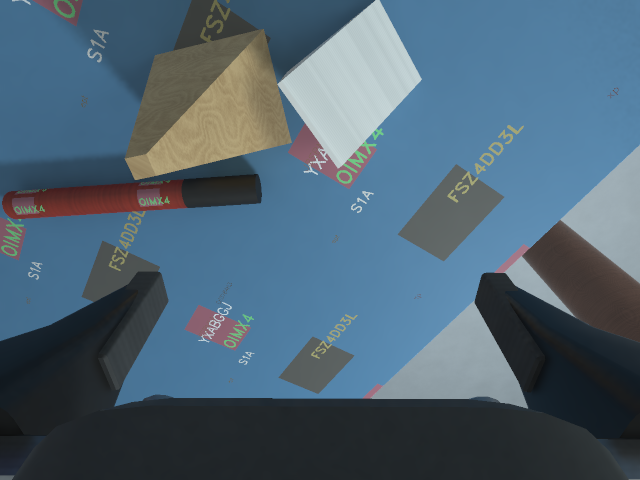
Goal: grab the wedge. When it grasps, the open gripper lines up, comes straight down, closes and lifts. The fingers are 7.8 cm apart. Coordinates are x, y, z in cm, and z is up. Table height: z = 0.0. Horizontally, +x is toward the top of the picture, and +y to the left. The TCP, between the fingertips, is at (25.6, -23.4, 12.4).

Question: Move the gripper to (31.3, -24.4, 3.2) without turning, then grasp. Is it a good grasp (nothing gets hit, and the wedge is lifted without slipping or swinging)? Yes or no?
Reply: No

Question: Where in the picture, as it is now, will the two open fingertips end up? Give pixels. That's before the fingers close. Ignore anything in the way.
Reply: (247, 26) and (448, 26)

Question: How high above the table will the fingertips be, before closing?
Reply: 3.2 cm
